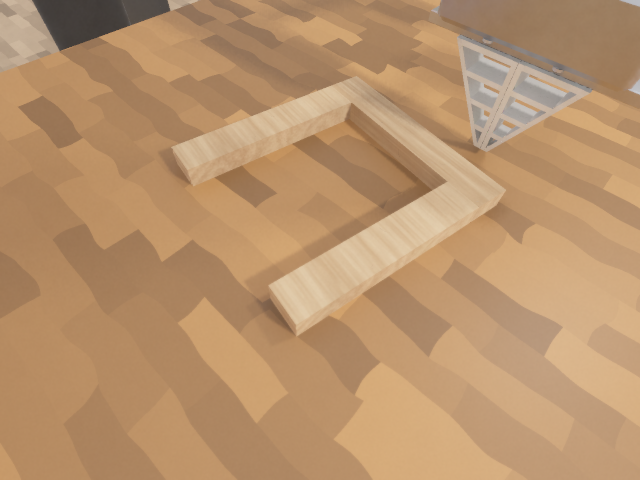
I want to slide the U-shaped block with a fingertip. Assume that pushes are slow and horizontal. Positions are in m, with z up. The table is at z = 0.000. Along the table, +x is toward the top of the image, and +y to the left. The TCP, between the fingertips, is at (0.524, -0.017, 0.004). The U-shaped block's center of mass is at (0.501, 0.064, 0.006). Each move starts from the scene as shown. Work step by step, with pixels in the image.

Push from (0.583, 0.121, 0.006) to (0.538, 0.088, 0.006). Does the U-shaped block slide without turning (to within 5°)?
Center of mass: (352, 167)
Path: (262, 80) to (309, 124)
Looking along the push, its line passes 0.001 m left of the center of mass.
That leaves almost no lever to turn it.
Answer: Yes.

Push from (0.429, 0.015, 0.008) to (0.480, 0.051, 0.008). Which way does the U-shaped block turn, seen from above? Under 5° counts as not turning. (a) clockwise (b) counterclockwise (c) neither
Center of mass: (352, 167)
Path: (469, 280) to (378, 193)
Looking along the push, its line passes 0.002 m left of the center of mass.
That leaves almost no lever to turn it.
Answer: c

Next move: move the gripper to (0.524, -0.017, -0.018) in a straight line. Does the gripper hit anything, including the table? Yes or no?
Path of the gripper's tip: (483, 145) to (469, 172)
Height above the table: 0.004 m to -0.018 m
After 0.004 m, a finger hits the table at (490, 150).
Answer: Yes

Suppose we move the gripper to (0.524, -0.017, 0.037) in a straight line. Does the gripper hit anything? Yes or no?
Path of the gripper's tip: (483, 145) to (507, 96)
Height above the table: 0.004 m to 0.037 m
Nothing is in the way.
Answer: No

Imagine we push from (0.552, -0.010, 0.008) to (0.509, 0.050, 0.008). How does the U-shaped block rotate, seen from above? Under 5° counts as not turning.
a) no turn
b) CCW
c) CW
Center of mass: (352, 167)
Path: (463, 111) to (375, 155)
Looking along the push, its line passes 0.001 m left of the center of mass.
That leaves almost no lever to turn it.
Answer: a

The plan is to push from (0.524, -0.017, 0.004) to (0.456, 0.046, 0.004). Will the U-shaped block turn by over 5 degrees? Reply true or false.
Center of mass: (352, 167)
Path: (483, 145) to (391, 234)
Looking along the push, its line passes 0.043 m left of the center of mass.
Pushing on the left turns it clockwise.
Answer: true
